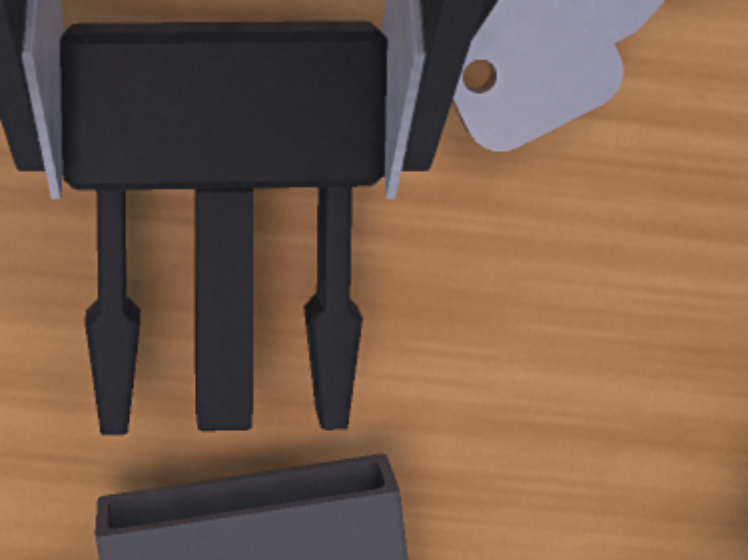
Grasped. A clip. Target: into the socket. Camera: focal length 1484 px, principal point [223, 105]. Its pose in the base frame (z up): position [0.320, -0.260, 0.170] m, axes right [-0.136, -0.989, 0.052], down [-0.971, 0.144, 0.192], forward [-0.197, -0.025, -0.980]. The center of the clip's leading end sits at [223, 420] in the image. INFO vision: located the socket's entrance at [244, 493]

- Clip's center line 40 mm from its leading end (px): [223, 68]
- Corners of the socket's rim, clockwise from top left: [108, 499], [376, 458], [387, 487], [106, 530]
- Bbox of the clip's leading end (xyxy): [100, 406, 348, 435]
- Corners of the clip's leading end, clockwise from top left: [101, 411], [340, 406], [348, 429], [100, 435]
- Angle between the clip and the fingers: 47.3 deg
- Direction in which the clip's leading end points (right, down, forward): [0.00, 0.98, 0.19]
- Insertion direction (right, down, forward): [0.14, 0.97, 0.20]
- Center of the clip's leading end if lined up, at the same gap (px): [234, 421]
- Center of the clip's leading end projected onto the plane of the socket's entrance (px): [234, 493]
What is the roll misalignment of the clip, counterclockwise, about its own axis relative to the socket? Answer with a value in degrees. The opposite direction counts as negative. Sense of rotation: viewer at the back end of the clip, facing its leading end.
0.4
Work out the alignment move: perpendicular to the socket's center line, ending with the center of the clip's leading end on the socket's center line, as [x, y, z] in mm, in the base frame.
[0.0, -1.2, 0.6]
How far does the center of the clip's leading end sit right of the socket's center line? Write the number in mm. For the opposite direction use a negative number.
-1.2
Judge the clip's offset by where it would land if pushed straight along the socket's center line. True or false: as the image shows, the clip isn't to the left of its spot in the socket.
False
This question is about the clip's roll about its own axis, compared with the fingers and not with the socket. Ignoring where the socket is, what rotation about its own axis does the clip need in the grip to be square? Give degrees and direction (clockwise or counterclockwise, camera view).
3.4° clockwise
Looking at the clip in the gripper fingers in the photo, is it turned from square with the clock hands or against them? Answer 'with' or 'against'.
against
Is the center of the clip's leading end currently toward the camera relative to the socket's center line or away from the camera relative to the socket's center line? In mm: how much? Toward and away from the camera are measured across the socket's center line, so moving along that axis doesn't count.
Away, 0.6 mm
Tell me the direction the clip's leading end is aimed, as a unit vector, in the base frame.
[-0.99, 0.14, 0.00]
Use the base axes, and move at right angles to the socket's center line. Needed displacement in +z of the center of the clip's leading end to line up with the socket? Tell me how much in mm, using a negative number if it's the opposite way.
0.6
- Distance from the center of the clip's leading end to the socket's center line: 1.3 mm
